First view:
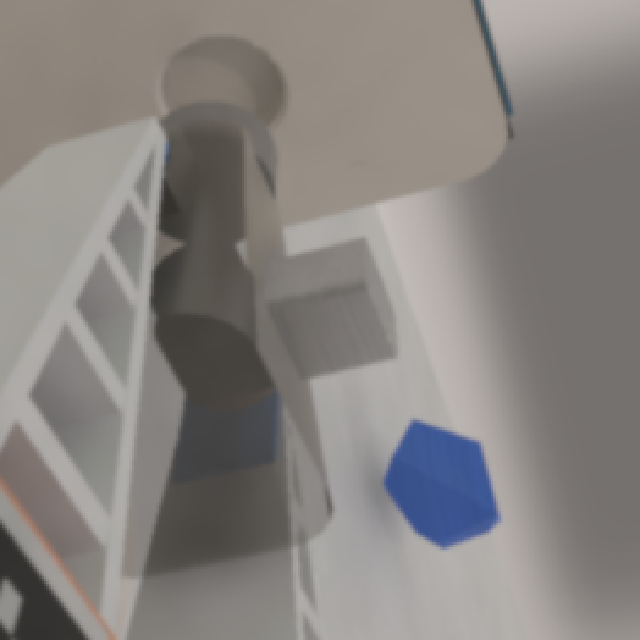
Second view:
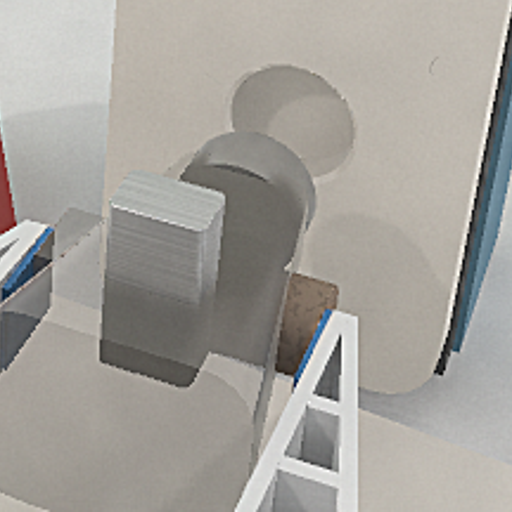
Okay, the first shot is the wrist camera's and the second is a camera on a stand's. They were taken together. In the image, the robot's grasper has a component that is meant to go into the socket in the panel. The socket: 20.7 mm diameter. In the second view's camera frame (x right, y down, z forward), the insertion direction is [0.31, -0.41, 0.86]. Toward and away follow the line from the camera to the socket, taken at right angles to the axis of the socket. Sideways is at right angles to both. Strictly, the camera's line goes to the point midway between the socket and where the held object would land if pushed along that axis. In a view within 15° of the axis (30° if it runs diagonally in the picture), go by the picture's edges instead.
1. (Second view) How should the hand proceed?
It's lined up and straight, so guide it straight in.
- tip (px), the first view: (213, 154)
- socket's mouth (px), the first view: (222, 93)
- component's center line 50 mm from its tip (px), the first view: (166, 411)
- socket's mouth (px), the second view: (290, 126)
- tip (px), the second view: (254, 186)
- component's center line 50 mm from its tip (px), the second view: (125, 404)
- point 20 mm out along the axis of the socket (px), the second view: (250, 194)
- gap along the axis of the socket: 18.1 mm
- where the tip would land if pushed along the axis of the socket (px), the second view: (290, 125)
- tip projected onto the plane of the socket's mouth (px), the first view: (223, 93)
